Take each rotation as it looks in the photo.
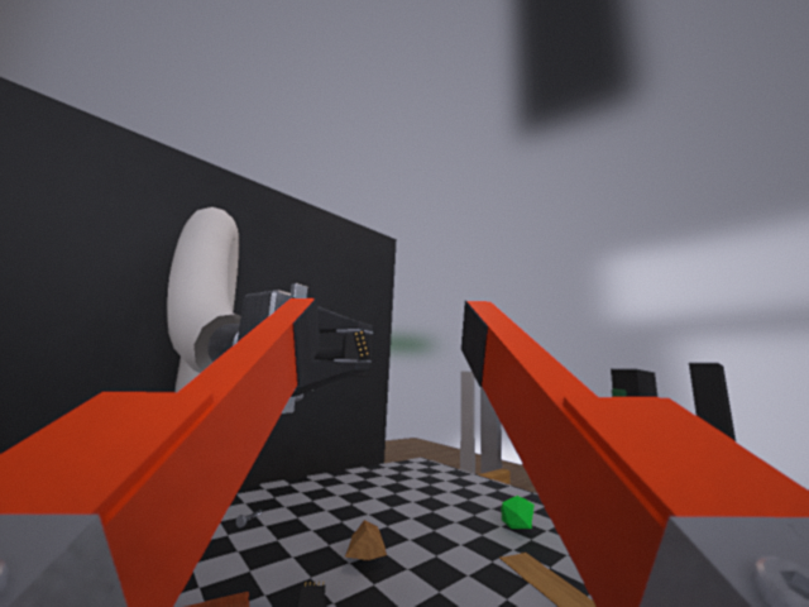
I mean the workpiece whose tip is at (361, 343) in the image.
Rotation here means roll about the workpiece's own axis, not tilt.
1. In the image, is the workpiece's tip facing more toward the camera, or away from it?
Toward
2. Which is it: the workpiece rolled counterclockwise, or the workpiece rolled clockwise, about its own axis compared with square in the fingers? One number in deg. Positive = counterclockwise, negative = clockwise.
+19
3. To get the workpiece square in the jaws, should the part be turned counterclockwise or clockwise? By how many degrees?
Clockwise, 19°
